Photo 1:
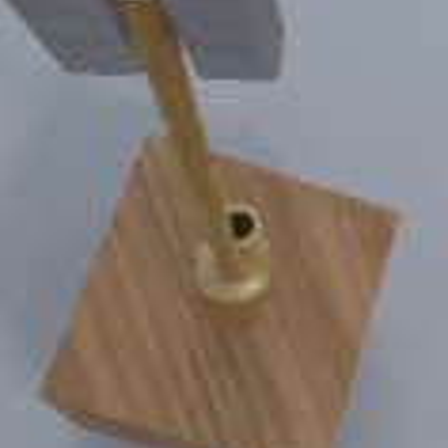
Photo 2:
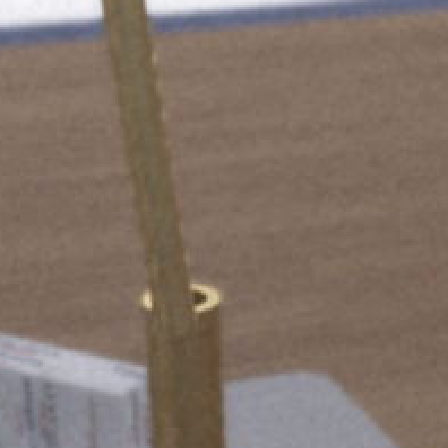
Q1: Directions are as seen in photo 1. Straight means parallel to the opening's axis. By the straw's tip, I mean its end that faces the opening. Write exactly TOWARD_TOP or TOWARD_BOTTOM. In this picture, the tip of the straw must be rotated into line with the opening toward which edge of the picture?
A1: TOWARD_TOP
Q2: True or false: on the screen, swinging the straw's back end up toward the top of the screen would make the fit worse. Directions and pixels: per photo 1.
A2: True
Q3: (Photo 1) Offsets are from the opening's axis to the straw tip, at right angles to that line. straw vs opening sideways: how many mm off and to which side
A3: 0.7 mm, left
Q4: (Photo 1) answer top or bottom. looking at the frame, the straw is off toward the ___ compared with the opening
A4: bottom
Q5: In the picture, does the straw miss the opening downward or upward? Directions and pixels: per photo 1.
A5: It misses downward in the picture.
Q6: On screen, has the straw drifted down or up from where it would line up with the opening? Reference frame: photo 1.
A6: Down
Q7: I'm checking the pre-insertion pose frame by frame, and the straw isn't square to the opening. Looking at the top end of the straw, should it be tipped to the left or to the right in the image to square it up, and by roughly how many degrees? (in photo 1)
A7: To the right, about 6°
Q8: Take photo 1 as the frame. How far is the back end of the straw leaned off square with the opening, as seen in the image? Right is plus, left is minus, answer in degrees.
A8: -6°
